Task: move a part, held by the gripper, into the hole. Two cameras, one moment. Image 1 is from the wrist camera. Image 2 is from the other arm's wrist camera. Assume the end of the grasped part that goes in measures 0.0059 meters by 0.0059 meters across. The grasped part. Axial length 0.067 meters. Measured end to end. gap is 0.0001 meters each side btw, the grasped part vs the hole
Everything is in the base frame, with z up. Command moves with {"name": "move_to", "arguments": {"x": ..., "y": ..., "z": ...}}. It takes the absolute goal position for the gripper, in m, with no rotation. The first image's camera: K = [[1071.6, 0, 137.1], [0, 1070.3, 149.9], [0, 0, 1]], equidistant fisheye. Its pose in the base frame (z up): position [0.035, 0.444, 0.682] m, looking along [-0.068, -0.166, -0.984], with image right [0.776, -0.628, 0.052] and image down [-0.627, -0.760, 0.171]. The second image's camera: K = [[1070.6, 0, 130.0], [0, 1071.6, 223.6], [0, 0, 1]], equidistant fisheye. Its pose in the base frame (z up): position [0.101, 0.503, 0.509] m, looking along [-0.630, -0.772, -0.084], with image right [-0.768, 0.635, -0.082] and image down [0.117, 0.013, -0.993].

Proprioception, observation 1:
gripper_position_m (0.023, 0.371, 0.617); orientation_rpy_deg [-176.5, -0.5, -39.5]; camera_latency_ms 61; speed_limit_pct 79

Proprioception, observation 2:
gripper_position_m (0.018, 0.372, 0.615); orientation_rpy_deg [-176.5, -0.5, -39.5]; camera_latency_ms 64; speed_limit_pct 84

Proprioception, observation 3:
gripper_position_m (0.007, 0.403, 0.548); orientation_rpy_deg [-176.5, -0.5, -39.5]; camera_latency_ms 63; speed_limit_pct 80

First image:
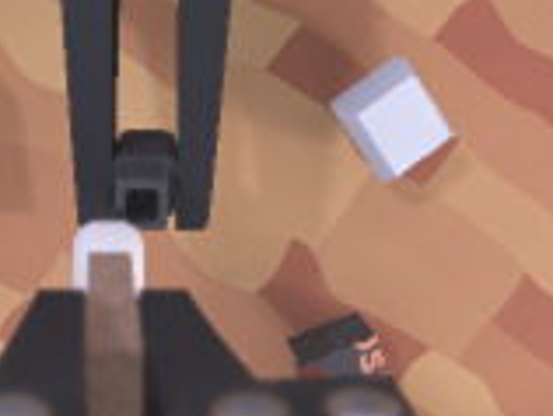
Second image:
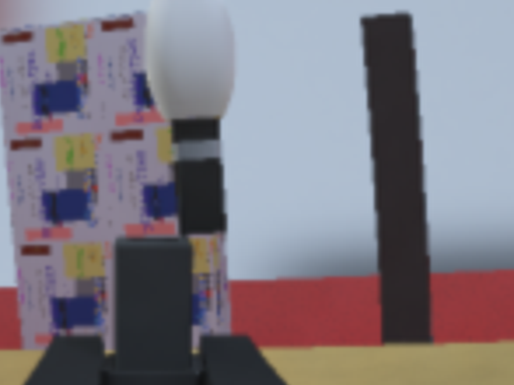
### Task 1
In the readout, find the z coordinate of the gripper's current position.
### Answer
0.548 m
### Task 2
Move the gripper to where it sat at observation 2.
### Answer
{"name": "move_to", "arguments": {"x": 0.018, "y": 0.372, "z": 0.615}}
